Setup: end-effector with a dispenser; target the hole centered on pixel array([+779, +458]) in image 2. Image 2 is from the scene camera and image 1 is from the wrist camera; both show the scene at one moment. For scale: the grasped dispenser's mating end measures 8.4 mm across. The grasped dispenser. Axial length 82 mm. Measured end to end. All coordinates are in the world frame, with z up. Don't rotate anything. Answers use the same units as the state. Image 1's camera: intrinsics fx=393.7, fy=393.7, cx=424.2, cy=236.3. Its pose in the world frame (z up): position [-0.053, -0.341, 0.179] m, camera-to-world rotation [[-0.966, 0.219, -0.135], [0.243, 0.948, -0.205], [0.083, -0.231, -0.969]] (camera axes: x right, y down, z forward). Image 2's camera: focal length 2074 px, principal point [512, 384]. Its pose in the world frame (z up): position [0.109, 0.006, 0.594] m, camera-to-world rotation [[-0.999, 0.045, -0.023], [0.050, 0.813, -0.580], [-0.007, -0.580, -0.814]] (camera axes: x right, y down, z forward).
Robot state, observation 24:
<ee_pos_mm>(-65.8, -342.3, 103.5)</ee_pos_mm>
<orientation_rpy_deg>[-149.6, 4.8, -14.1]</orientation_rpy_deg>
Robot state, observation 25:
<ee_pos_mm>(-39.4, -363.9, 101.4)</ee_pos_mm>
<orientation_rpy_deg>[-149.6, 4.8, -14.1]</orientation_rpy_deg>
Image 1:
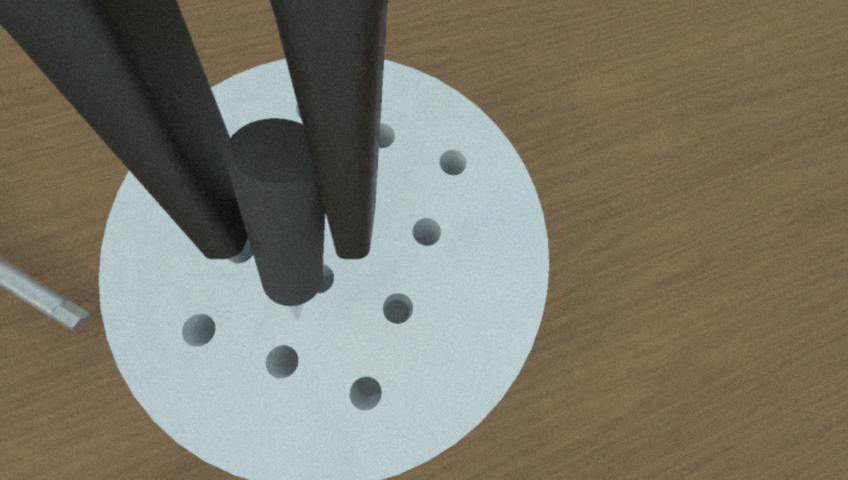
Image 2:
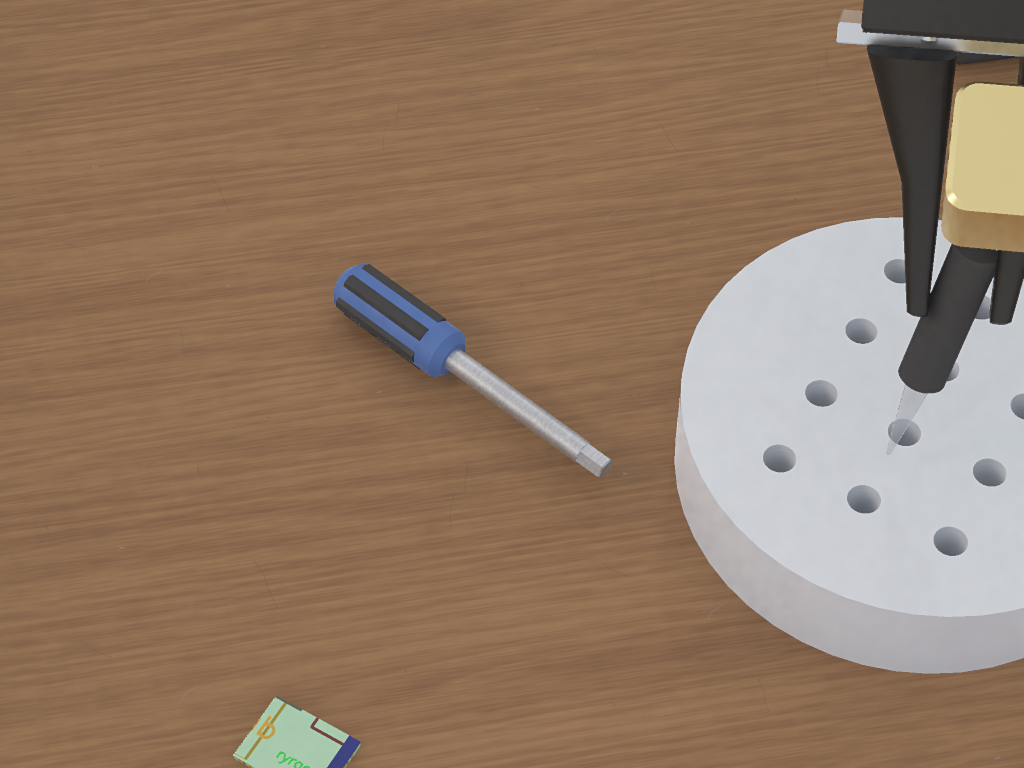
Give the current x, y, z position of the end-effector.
(-39.4, -363.9, 101.4)

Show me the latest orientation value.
[-149.6, 4.8, -14.1]

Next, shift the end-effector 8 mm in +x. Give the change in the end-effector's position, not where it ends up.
(8.0, 0.0, 0.0)
